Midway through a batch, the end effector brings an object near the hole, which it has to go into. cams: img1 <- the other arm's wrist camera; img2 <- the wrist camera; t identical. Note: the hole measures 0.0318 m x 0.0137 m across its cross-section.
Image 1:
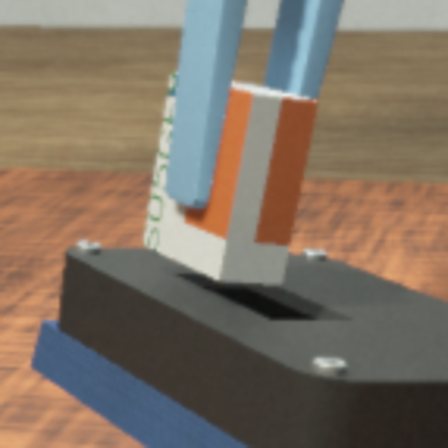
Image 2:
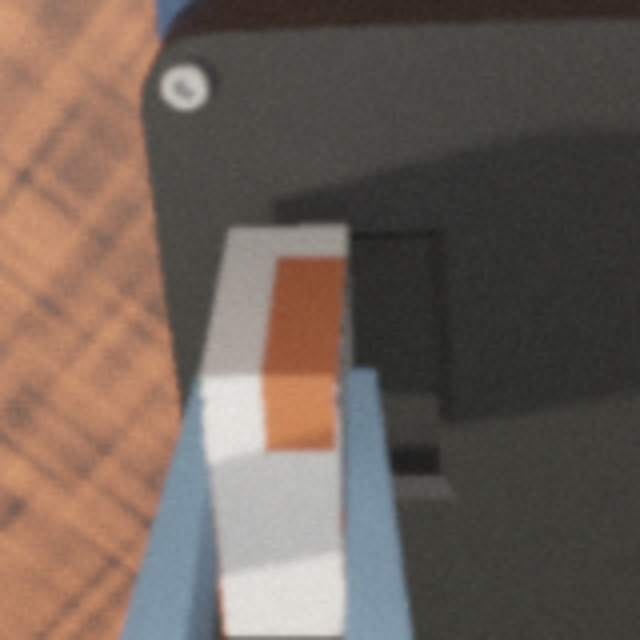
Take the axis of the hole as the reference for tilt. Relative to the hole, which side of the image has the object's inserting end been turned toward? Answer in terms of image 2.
Left

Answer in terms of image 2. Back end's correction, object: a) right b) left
b

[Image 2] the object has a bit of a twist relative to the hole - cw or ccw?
cw

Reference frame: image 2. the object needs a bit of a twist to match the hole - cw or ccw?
ccw

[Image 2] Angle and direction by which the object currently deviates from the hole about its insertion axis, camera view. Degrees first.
2° clockwise

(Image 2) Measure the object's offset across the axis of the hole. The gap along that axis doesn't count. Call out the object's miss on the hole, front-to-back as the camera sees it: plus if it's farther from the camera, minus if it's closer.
-4 mm

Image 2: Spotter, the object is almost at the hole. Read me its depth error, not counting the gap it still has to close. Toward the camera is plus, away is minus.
+4 mm

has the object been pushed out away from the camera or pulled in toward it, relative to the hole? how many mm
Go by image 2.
pulled in toward the camera, 4 mm

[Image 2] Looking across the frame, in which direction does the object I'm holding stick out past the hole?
To the left.
